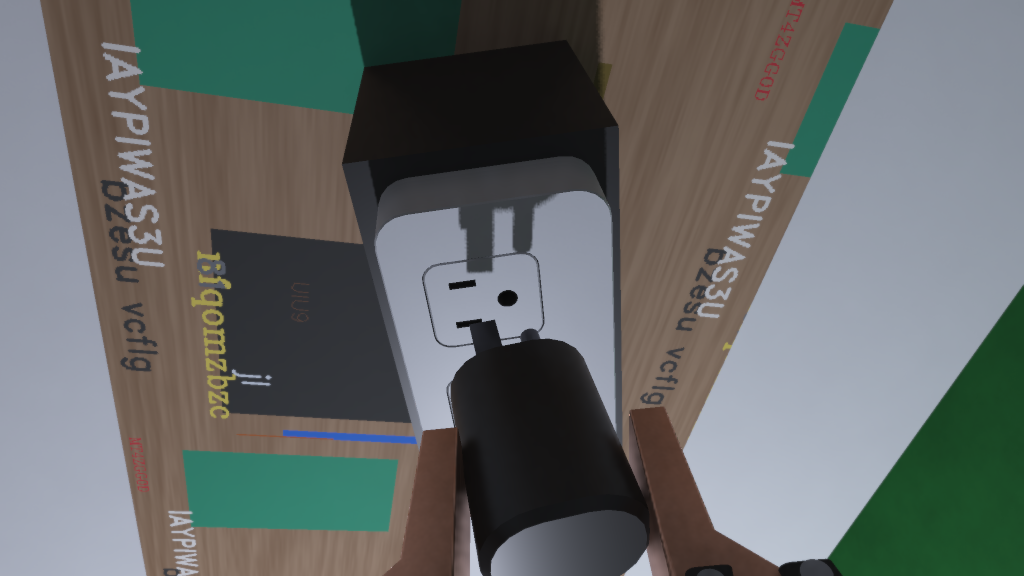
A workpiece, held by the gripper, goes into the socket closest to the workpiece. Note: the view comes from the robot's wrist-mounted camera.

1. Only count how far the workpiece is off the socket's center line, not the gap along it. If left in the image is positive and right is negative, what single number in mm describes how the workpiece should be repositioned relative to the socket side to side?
+4 mm
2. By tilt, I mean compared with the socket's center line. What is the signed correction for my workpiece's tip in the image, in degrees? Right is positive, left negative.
4.9°
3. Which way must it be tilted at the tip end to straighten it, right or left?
right
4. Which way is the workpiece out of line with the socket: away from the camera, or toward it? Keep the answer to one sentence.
It is out of line away from the camera.
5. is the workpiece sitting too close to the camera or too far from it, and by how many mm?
too far from the camera, 2 mm
